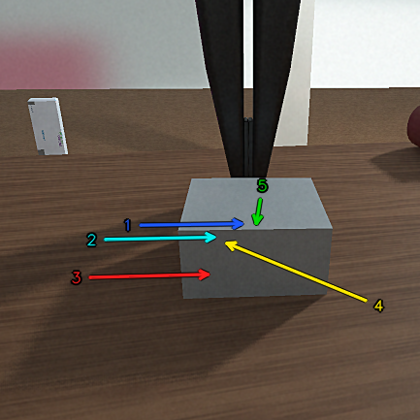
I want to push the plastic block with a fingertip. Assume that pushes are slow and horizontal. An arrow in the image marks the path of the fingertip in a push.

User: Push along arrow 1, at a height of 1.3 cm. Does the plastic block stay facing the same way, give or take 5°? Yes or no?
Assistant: No
